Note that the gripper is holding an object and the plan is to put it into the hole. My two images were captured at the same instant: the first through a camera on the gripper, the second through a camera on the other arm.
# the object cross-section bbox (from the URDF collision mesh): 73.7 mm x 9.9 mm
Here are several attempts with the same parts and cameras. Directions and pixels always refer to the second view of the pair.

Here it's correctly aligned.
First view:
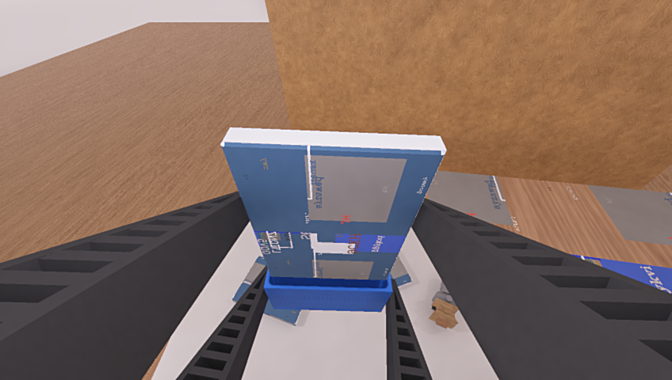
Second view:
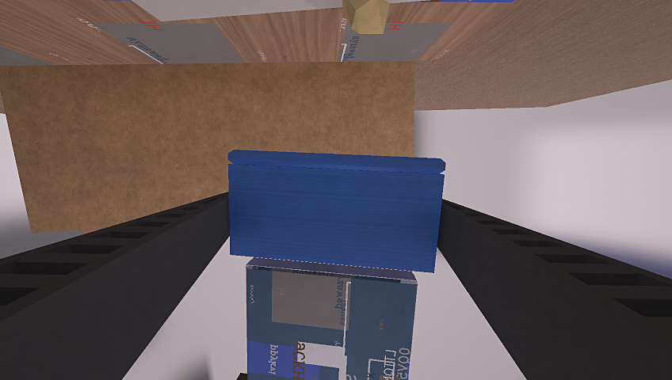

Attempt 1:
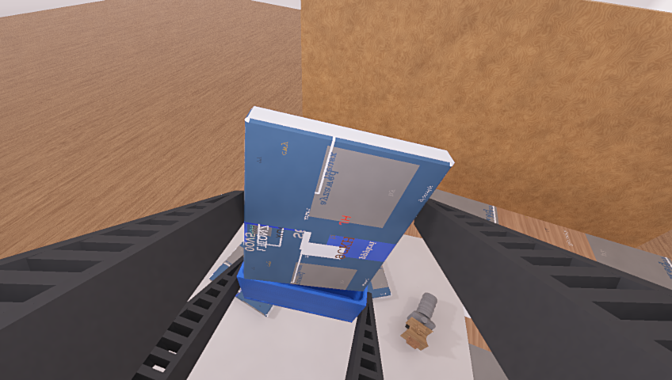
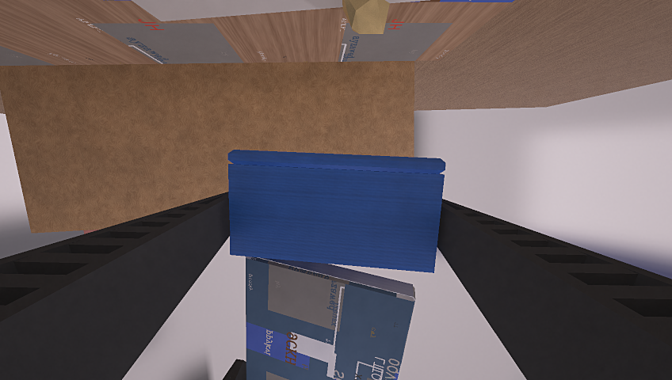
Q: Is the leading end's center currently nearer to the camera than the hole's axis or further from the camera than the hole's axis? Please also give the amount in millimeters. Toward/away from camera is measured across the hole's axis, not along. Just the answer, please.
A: 2.9 mm nearer
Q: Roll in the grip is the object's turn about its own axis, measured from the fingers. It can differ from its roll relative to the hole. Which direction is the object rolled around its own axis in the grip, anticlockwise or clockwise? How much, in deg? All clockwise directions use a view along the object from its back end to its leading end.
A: 1.6° anticlockwise
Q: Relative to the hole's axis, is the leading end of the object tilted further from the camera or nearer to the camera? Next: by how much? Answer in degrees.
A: 7.6° nearer
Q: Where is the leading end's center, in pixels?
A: [326, 268]
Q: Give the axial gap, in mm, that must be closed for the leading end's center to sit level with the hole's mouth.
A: 5.3 mm
